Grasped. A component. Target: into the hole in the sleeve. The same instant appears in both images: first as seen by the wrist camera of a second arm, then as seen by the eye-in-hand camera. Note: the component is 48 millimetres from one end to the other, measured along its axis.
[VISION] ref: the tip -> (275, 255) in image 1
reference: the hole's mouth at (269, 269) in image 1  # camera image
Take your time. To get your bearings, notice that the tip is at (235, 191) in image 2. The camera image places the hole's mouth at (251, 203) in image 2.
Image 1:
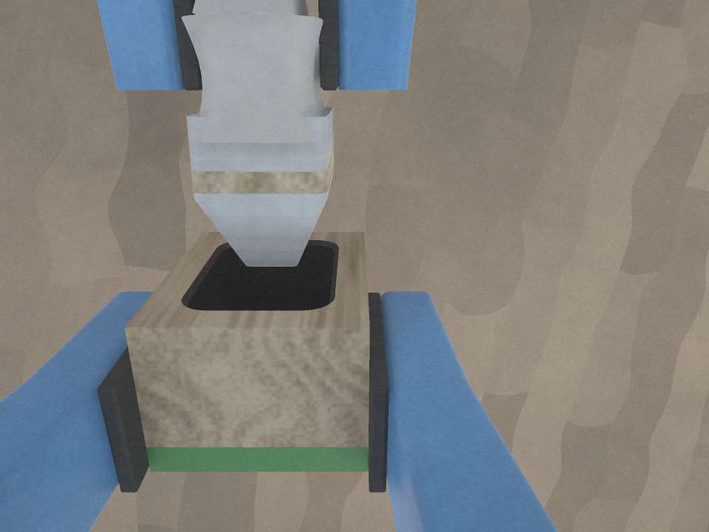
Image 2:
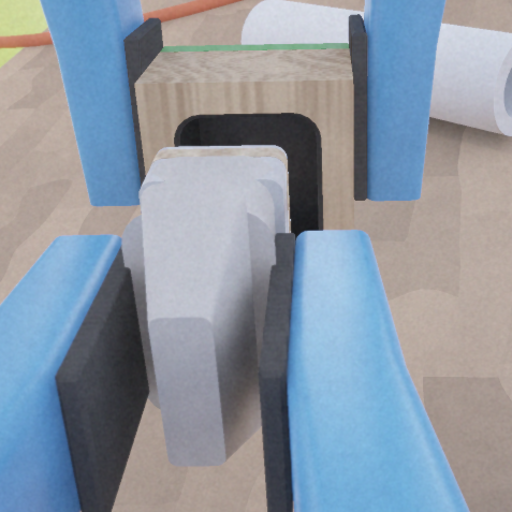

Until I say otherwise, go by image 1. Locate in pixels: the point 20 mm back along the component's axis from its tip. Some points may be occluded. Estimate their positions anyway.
(270, 129)

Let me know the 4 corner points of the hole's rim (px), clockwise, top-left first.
(225, 241), (335, 241), (328, 307), (180, 307)

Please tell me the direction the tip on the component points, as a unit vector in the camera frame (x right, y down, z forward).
[0.00, 0.95, 0.33]

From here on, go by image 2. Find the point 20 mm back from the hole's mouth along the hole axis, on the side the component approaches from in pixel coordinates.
(240, 262)

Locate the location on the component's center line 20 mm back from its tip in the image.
(220, 257)

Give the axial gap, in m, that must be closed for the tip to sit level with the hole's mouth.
0.0043 m

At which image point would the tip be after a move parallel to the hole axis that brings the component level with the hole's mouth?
(238, 181)

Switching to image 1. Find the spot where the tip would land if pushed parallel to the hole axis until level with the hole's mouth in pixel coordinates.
(277, 279)

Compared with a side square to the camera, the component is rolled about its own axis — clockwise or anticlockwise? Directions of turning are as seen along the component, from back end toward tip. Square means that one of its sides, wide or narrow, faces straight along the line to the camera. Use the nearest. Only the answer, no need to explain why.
clockwise

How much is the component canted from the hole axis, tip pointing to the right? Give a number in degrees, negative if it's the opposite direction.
-1

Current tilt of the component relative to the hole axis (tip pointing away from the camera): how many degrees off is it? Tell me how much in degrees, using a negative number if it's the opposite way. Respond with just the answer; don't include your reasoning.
-3

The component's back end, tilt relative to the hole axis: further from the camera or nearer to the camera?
further

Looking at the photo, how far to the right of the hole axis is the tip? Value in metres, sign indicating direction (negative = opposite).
0.0013

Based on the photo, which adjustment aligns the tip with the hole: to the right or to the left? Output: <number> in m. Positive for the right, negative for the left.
-0.0013

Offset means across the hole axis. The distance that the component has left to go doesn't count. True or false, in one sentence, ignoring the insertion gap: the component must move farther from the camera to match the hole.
True, it must move farther from the camera.

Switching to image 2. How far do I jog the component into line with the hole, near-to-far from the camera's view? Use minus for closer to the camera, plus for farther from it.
+3.4 mm
